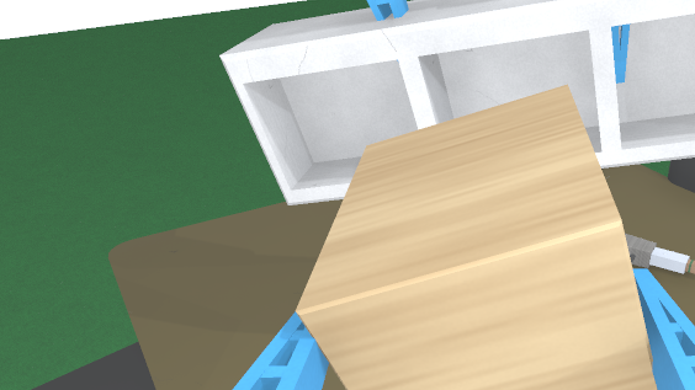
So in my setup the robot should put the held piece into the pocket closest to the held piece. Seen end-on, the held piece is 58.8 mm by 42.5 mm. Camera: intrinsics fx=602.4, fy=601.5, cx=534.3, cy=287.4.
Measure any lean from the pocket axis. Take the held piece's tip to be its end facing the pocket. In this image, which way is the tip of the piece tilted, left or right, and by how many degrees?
Left, 7 degrees

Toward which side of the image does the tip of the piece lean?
Left

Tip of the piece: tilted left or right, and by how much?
Left by 7°

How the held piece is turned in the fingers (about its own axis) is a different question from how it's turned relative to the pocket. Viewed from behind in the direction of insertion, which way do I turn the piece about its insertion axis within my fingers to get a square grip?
Clockwise

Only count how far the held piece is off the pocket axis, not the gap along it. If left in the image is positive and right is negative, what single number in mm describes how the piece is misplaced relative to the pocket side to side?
+0.8 mm

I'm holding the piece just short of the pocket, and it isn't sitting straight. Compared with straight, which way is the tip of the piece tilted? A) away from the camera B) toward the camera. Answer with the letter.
A

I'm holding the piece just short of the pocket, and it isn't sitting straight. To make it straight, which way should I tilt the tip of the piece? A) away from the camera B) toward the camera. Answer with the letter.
B

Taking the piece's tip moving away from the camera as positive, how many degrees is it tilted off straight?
5°

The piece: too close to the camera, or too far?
Too far

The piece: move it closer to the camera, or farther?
Closer

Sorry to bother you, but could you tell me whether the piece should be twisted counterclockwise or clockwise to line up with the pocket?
Clockwise
